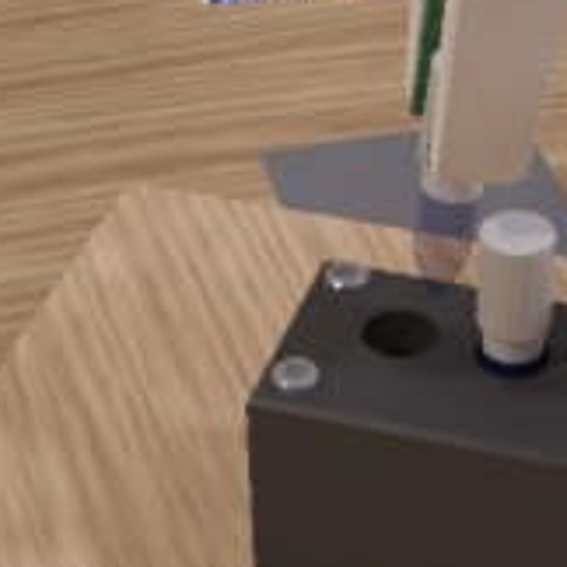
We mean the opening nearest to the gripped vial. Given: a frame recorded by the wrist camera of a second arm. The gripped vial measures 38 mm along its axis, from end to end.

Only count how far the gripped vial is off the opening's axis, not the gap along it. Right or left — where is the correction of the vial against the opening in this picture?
Left
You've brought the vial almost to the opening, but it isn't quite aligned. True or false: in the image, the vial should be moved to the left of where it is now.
True
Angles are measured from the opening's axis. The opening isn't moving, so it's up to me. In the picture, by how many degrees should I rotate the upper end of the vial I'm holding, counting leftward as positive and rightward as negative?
7°
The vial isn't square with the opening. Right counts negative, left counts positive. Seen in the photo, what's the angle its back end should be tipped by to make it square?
7°
